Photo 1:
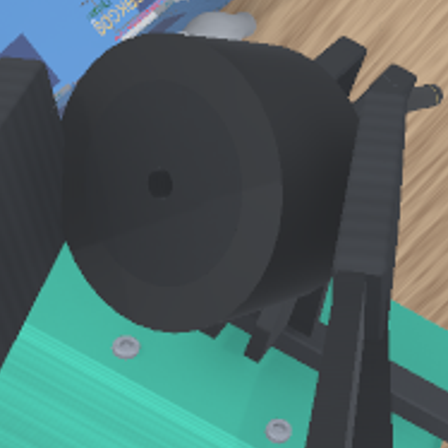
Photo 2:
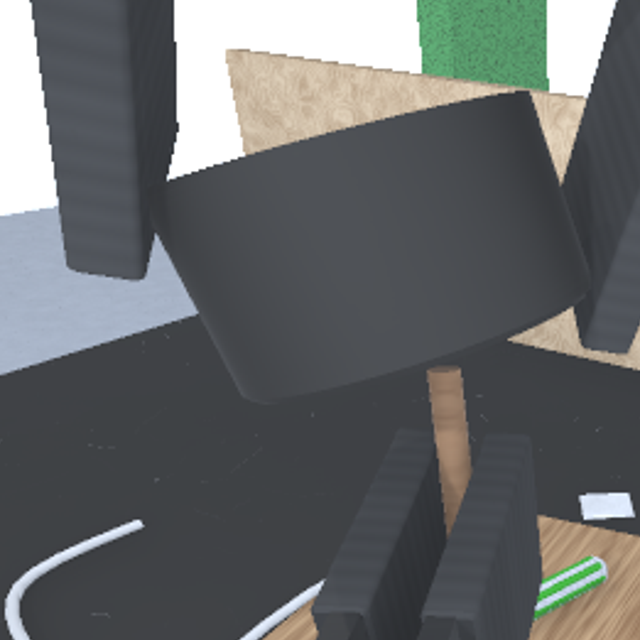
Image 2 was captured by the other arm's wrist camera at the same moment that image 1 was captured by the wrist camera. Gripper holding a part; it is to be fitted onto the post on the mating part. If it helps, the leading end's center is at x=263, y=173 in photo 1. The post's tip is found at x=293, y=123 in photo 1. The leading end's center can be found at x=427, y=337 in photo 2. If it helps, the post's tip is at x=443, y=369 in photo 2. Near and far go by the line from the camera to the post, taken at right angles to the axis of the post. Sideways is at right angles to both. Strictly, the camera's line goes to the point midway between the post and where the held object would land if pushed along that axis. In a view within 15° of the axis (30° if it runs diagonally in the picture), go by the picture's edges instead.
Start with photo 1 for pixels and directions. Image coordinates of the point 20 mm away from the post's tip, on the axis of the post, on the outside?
x=237, y=134
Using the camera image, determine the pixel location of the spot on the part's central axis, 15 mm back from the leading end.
x=192, y=180
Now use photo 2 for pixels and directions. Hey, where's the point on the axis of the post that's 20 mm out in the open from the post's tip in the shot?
x=423, y=196
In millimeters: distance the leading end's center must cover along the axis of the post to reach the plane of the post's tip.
5.2 mm
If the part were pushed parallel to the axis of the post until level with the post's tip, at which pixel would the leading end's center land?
x=432, y=383
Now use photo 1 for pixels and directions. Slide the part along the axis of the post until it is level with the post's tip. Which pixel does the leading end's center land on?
x=277, y=169
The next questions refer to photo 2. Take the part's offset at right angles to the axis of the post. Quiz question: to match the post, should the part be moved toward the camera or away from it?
Away from it
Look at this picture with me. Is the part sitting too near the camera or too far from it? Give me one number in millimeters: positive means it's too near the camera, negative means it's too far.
+7.8 mm
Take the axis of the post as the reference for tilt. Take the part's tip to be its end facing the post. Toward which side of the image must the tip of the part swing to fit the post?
Left
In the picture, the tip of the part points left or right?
right
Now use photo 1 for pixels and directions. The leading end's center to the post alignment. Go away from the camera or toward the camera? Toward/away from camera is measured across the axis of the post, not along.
Toward
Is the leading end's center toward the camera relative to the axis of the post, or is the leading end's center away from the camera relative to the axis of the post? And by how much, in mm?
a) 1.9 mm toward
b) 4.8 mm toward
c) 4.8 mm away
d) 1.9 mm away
c
